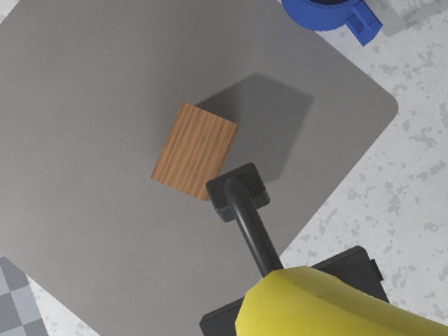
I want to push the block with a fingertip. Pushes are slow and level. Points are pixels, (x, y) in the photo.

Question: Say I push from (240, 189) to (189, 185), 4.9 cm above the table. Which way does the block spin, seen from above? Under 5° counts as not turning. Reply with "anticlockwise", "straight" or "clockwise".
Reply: clockwise
